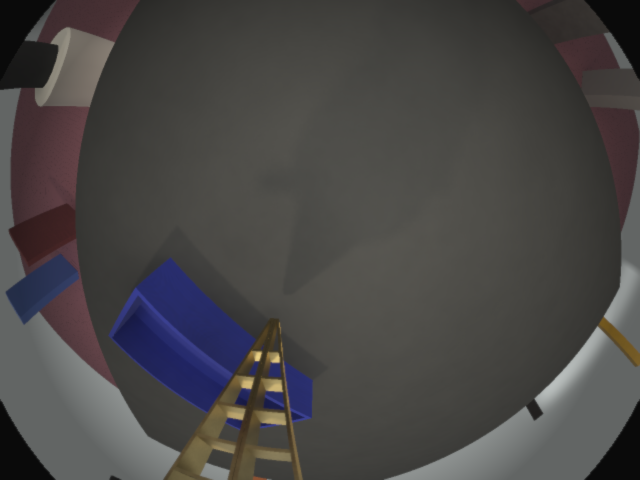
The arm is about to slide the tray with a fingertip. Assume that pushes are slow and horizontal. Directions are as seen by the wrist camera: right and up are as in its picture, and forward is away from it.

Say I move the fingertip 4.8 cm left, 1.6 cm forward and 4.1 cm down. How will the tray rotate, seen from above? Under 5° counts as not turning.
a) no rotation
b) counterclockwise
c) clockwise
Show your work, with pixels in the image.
The push goes from [275, 320] to [223, 356].
In the image, it goes mostly left.
The center of mass is at [209, 362].
The push's line passes through the center of mass.
Pushing left, through the center of mass, slides it with almost no turn.
Answer: a

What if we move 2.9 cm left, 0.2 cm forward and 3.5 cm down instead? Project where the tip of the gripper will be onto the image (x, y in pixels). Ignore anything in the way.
[239, 361]

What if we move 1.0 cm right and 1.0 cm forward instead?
[292, 316]
